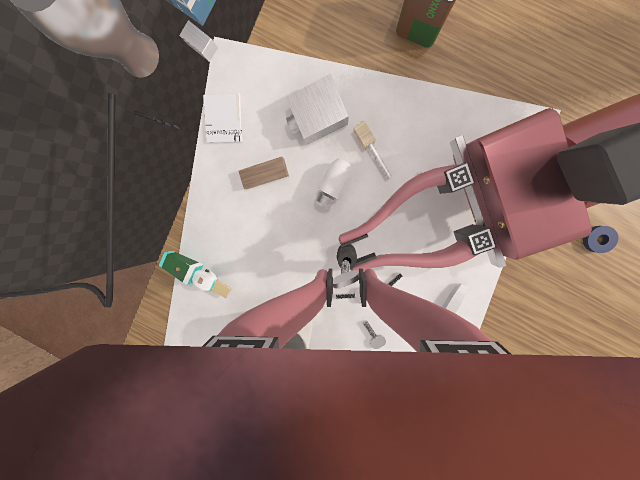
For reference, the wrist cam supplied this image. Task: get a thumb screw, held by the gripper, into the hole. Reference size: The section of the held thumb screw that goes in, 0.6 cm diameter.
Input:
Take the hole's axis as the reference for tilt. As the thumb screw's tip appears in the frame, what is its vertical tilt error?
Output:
Tip tilted up

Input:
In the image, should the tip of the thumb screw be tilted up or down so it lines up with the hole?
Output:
down

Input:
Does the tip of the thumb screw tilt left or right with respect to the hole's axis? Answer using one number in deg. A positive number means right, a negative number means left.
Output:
0
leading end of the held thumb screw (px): [345, 264]
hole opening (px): [346, 261]
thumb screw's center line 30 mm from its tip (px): [345, 280]
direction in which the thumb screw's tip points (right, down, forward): [0.09, -0.28, 0.96]

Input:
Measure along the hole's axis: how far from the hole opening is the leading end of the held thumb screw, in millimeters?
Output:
Can't tell exactly from nearly end-on: probably 0 to 14 mm. A side view would help.
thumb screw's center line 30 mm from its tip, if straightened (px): [345, 275]
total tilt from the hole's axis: 7°
